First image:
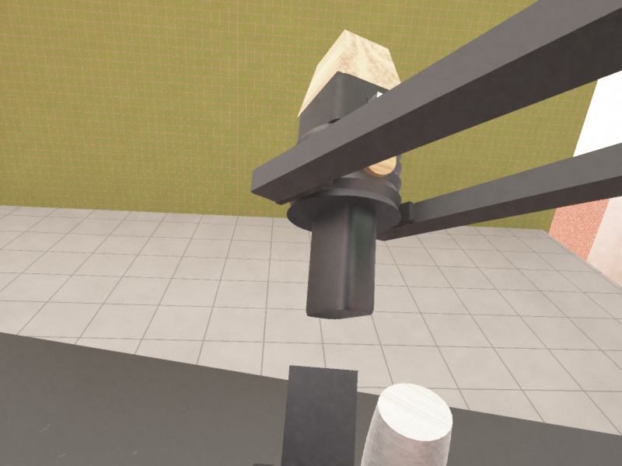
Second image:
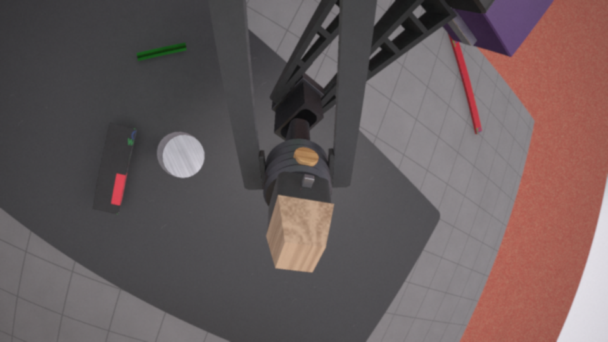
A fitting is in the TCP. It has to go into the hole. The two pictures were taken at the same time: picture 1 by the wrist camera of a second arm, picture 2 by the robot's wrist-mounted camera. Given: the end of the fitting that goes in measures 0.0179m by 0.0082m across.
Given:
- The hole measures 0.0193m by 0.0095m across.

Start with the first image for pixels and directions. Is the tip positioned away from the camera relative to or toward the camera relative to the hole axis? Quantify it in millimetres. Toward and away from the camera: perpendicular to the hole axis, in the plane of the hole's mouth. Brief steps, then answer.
The first image: tip at (337, 315), hole at (323, 367)
The second image: tip at (296, 135), hole at (298, 125)
Let g be the gap along the axis, d the offset away from the first image's camera, and s the offset to the right in the first image
s ≈ 2.2 mm
In the first image it looks 10.5 mm out along the axis: 1.0 g = 10.5
In the second image it looks -1.2 mm across the axis (right is positive): -0.7 d - 0.71 s = -1.2
Solving: g = 10.5 mm, d = -0.5 mm
Answer: toward, 0.5 mm
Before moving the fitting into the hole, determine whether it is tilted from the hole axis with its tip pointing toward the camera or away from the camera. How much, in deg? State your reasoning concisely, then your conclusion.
Tip at (337, 315)
50 mm back along its center line: (348, 105)
If it were straight, that would be at (349, 105)
The difference has a component of 0.3 px away from the camera
At about 2.48 px/mm, that's 0.3 / 2.48 = 0.1 mm
Its tail end leans asin(0.1 / 50) = 0° that way
Answer: 0°
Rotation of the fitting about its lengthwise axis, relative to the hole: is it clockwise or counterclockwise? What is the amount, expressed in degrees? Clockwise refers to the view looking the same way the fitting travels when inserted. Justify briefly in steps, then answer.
Across its tip, its midline runs from (320, 312) to (353, 317)
Matched to the hole, that would run from (318, 313) to (356, 316)
So it's rolled about 28° counterclockwise
Answer: counterclockwise, 28°
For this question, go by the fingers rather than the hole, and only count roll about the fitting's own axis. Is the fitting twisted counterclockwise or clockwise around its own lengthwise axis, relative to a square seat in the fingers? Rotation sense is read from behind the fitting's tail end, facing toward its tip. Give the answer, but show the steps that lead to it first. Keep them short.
Across its tip, its midline runs from (320, 312) to (353, 317)
Square in the fingers, that would run from (323, 312) to (350, 317)
So it's rolled about 15° clockwise
Answer: clockwise
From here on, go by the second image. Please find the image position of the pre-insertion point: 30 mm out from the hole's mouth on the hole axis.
(300, 166)
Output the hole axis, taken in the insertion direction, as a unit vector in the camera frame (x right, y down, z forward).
[-0.03, -0.66, 0.75]
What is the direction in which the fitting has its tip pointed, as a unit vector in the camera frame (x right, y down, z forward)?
[-0.03, -0.66, 0.75]
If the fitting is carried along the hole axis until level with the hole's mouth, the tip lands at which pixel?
(295, 122)
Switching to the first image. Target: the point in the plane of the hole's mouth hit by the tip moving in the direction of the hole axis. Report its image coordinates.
(334, 368)
